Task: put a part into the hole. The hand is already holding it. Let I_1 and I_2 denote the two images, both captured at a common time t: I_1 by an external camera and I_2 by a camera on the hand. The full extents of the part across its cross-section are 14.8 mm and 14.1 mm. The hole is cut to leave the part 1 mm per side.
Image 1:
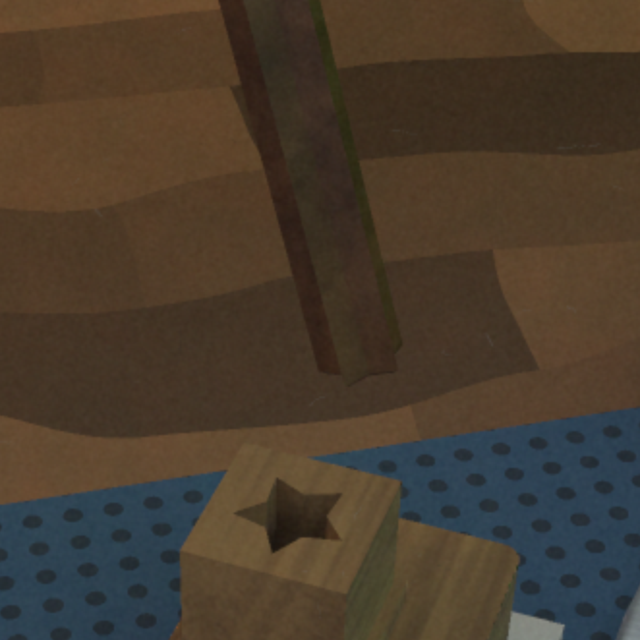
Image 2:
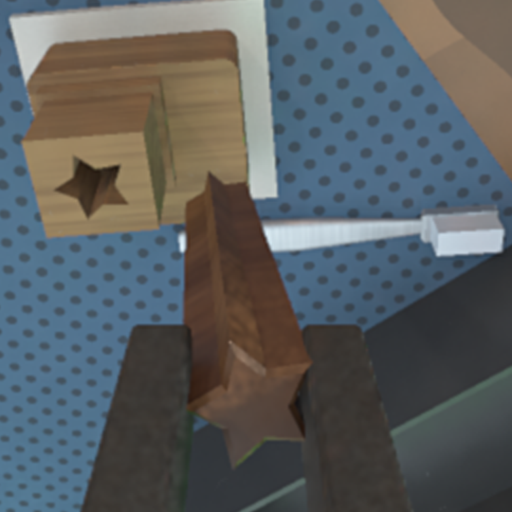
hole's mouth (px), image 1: [293, 515]
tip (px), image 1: [364, 367]
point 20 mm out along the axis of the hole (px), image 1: [296, 415]
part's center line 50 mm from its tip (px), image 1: [290, 76]
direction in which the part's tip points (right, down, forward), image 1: [0.26, 0.80, 0.55]
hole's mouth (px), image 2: [92, 187]
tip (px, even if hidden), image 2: [219, 200]
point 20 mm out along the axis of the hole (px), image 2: [77, 235]
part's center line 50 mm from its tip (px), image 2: [231, 273]
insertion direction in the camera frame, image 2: [-0.02, -0.48, 0.88]
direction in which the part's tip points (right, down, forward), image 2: [-0.08, -0.17, 0.98]
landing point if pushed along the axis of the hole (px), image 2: [219, 182]
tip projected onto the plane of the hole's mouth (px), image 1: [362, 405]
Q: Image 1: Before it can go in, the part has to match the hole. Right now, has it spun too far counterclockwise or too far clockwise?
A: clockwise
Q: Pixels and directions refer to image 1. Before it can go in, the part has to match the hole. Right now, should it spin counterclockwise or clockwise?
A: counterclockwise
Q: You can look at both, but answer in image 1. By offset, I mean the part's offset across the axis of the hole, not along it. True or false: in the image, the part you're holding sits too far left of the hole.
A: False
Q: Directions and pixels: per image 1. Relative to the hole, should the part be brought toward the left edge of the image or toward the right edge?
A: It should be brought toward the left edge.
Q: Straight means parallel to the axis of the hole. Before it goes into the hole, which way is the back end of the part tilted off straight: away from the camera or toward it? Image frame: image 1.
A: The back end is tilted 11° away from the camera.
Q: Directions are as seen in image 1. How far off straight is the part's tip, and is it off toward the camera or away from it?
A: 11°, toward the camera
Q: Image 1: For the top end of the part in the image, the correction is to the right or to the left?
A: right
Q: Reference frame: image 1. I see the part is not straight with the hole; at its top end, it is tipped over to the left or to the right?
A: It is tipped to the left.
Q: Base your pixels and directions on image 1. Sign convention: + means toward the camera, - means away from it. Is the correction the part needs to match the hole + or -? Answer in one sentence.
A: The correction is +.
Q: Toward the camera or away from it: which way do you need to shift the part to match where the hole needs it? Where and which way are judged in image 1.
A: Toward
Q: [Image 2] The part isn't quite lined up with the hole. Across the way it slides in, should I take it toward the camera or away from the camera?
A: away
